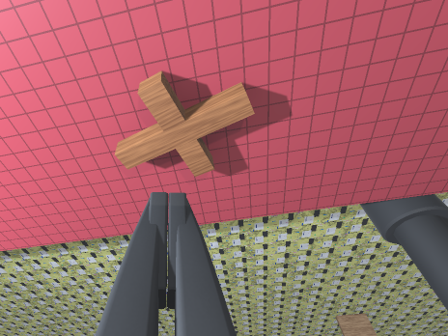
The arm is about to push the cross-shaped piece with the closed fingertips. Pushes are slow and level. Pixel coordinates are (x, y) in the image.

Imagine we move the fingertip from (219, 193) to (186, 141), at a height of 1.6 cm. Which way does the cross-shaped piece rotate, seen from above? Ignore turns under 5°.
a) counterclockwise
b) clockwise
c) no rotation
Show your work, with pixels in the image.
In the image, it goes mostly up.
The center of mass is at (180, 129).
The push's line passes through the center of mass.
Pushing up, through the center of mass, slides it with almost no turn.
Answer: c
